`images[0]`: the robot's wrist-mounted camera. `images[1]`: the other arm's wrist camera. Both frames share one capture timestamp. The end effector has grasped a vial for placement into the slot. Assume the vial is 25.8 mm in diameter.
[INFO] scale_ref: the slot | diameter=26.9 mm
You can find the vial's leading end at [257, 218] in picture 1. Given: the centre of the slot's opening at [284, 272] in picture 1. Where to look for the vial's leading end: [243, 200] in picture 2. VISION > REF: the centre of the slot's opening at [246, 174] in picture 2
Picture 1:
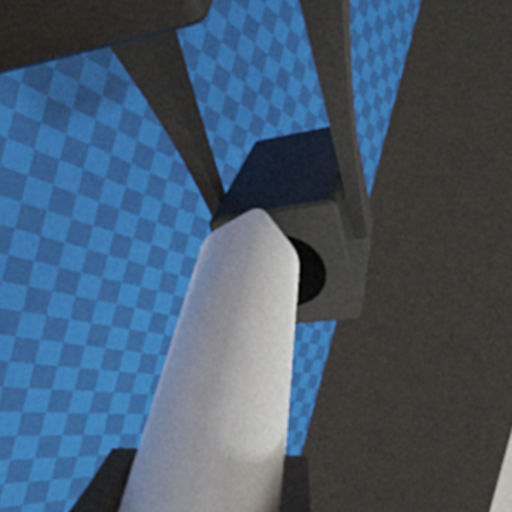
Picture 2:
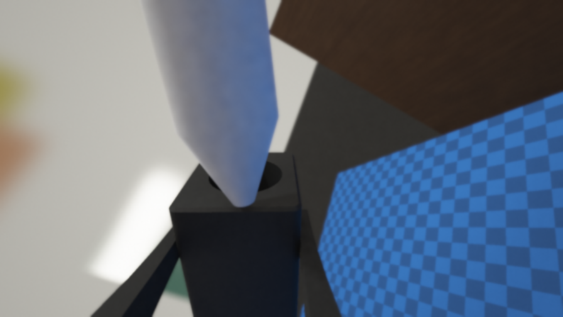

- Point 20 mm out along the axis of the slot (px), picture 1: [271, 312]
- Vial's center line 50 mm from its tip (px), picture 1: [235, 336]
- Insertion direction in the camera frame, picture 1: [0.17, -0.65, 0.75]
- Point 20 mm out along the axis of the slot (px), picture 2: [242, 121]
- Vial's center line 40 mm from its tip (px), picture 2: [215, 50]
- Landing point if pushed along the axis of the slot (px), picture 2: [244, 207]
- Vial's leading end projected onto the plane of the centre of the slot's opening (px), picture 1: [259, 214]
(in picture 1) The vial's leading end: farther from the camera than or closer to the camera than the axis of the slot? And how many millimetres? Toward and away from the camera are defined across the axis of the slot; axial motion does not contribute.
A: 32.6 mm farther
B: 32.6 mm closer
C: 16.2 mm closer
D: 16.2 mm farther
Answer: C
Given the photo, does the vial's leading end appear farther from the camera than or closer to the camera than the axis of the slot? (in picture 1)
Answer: Closer
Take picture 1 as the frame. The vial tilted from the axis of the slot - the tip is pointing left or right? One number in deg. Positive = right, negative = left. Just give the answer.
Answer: -7
